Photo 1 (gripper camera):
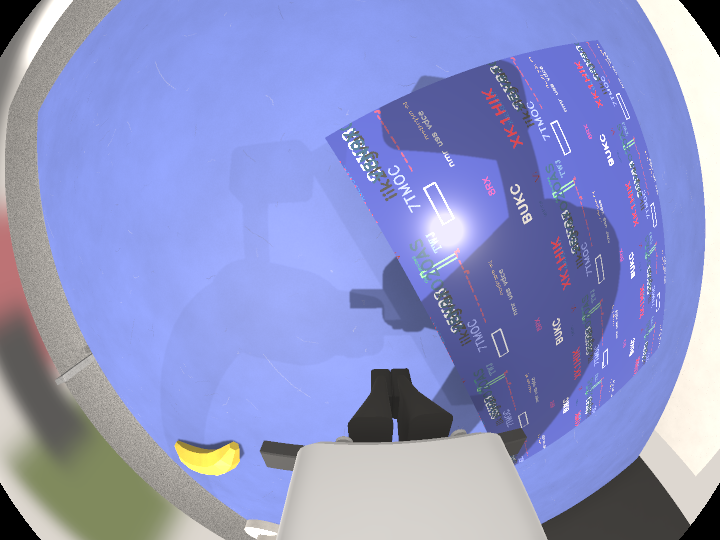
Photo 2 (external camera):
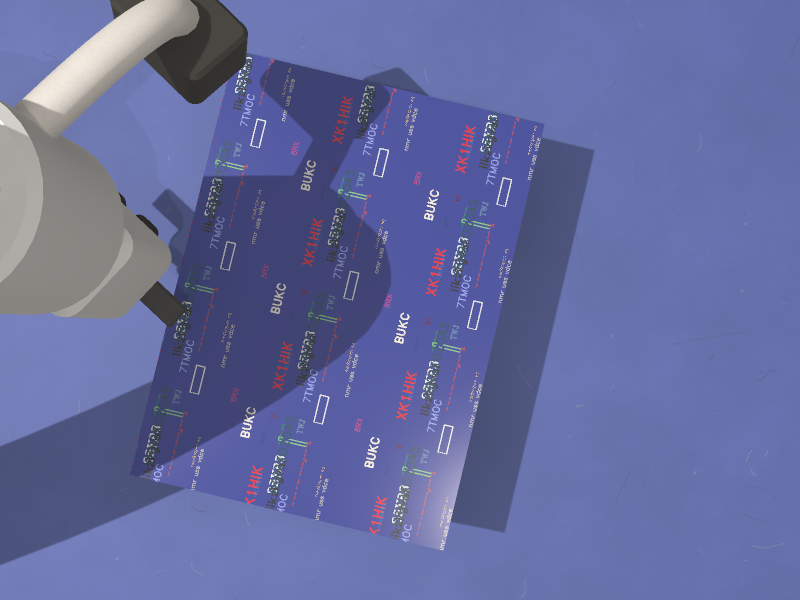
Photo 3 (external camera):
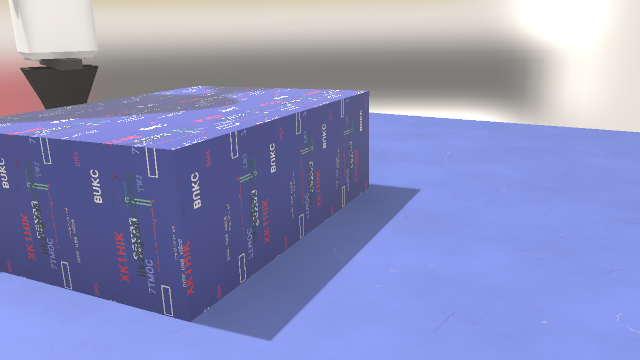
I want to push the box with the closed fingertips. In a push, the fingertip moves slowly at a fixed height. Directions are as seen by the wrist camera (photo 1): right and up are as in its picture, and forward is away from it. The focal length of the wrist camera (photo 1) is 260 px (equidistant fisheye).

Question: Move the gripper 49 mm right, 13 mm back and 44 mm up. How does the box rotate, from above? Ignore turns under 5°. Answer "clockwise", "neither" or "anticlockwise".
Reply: clockwise
